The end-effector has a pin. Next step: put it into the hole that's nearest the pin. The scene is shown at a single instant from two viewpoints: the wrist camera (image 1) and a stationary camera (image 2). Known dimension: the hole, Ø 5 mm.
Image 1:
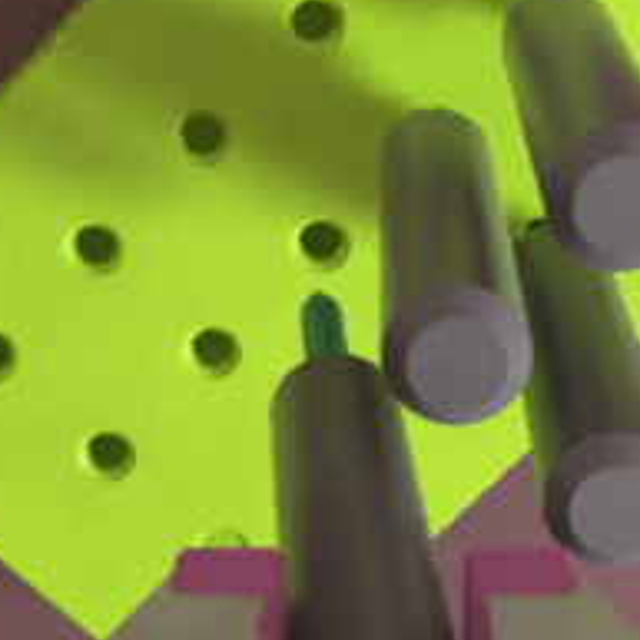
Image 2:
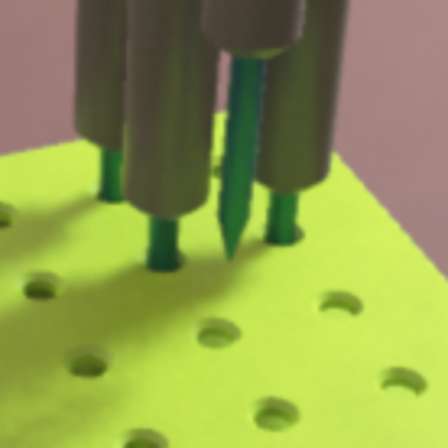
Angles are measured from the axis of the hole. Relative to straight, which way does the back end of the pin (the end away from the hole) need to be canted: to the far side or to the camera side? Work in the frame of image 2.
Camera side
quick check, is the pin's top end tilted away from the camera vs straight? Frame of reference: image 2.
yes
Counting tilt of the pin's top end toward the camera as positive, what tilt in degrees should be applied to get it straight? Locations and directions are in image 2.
5°
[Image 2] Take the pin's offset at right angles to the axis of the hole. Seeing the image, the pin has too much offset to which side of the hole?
The right
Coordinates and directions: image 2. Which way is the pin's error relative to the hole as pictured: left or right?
Right
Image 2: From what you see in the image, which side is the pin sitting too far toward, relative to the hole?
The right
